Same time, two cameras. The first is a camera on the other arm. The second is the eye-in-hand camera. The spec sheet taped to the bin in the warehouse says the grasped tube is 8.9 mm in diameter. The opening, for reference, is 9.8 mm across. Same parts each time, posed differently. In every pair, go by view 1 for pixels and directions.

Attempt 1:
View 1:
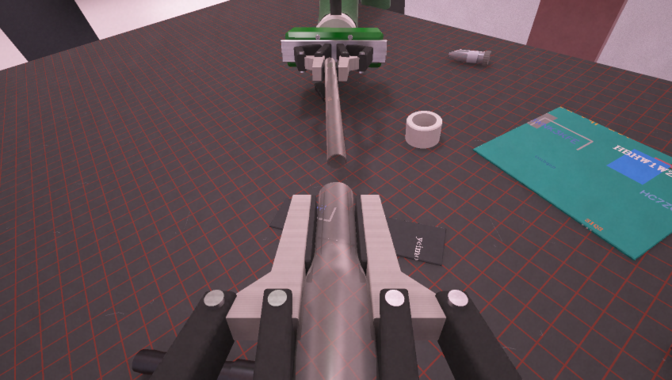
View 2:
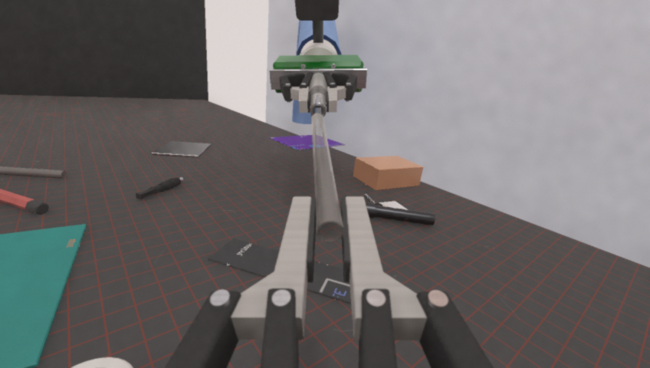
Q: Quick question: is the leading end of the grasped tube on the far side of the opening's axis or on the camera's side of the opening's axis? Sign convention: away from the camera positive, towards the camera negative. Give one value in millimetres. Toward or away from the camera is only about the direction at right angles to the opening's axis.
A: -1
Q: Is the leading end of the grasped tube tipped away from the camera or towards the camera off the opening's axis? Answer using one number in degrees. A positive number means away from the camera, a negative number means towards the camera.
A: 4
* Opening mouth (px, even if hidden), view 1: [335, 195]

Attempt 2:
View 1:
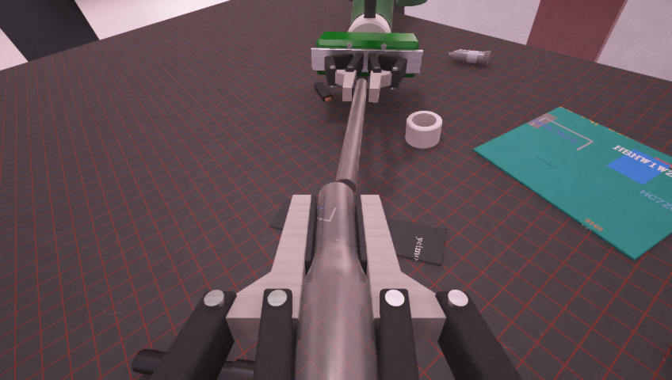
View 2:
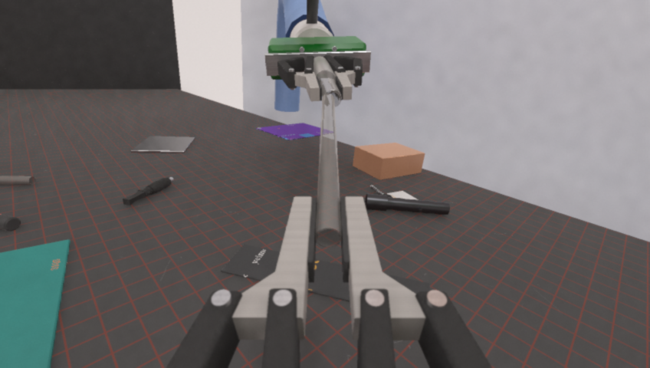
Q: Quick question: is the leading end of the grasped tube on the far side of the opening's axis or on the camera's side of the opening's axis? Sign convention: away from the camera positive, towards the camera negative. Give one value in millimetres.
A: -1
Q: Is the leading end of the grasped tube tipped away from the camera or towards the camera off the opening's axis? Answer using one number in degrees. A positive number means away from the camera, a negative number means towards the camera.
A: 0
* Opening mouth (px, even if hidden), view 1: [335, 195]

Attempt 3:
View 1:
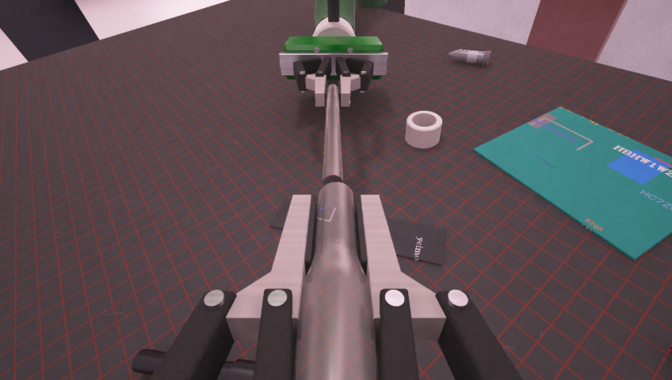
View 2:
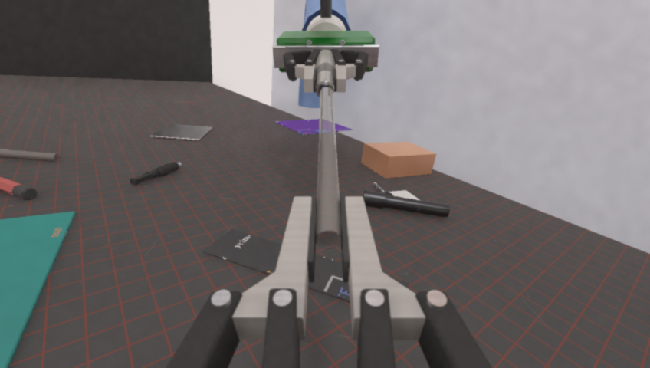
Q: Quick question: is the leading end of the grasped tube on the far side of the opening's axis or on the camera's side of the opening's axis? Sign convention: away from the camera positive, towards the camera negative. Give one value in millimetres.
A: 0
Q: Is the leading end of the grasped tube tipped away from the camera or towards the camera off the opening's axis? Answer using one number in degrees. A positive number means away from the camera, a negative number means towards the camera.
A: -2
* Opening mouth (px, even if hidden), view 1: [335, 195]

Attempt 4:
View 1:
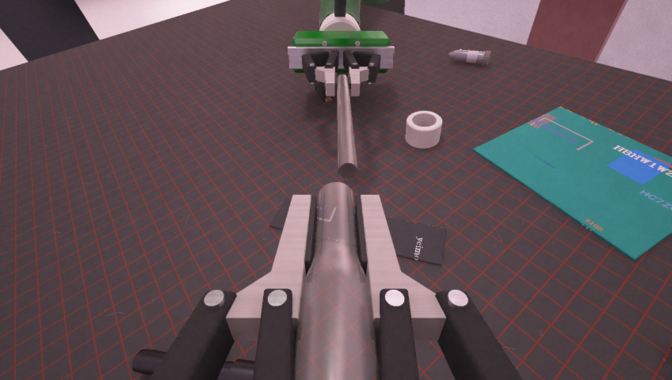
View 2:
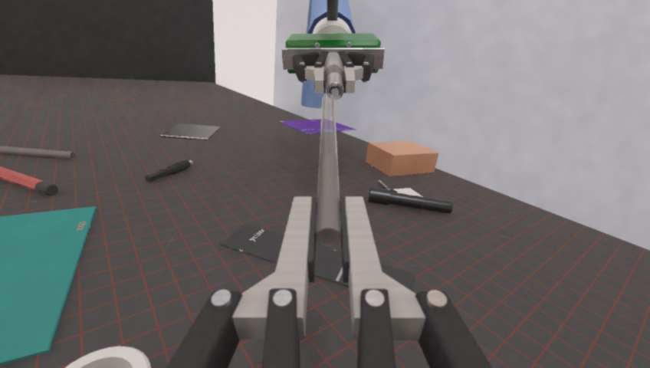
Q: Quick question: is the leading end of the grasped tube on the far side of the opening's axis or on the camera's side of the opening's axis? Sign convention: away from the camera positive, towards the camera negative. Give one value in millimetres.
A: 0
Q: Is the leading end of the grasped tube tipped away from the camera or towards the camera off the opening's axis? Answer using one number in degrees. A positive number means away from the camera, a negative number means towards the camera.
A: 0
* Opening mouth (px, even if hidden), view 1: [335, 195]

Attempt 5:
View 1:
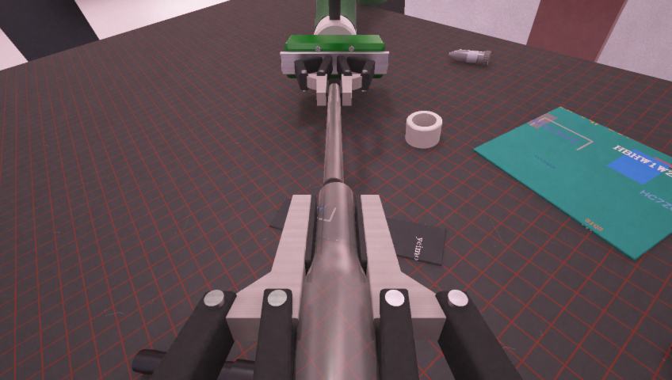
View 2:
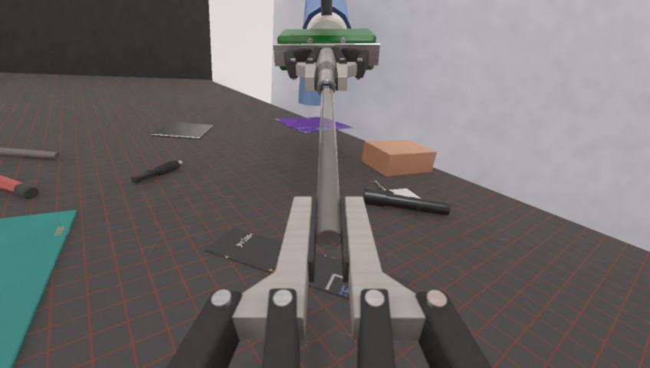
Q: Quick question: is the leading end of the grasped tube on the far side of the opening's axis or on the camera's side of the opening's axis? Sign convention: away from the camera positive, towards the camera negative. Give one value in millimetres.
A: 1
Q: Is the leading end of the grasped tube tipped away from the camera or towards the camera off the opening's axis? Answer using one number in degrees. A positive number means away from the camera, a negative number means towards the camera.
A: -1
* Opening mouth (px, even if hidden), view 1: [335, 195]

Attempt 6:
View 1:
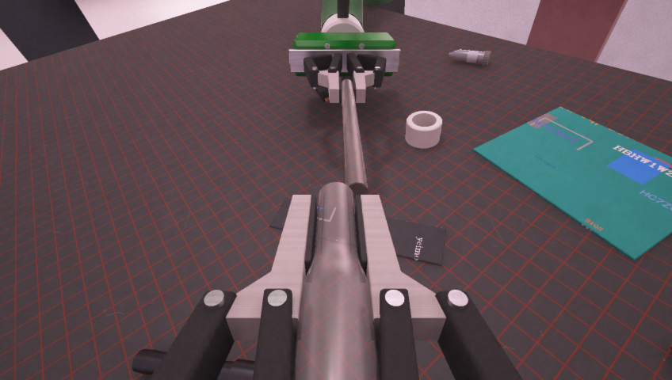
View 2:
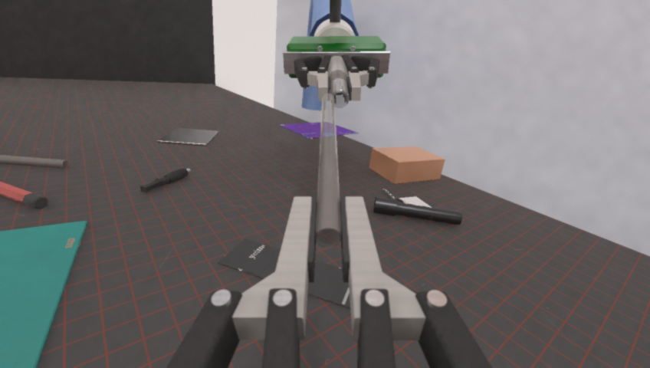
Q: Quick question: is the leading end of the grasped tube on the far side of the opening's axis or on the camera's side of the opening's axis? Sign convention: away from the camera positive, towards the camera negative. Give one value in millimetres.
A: 0
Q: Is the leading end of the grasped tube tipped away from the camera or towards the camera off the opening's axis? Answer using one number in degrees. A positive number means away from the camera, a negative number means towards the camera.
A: 0
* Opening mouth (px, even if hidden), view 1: [335, 195]
